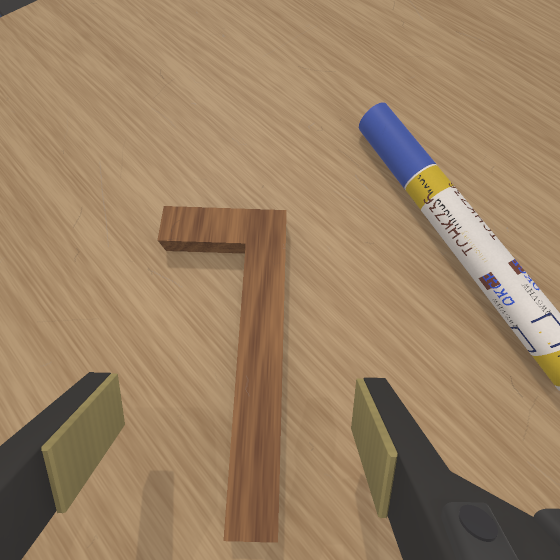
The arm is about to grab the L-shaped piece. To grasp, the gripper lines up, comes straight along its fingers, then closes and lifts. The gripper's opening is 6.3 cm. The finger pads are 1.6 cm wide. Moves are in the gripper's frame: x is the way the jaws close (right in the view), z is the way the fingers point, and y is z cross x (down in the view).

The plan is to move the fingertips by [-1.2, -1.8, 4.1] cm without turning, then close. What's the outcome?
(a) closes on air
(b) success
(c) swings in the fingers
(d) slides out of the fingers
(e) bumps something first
b
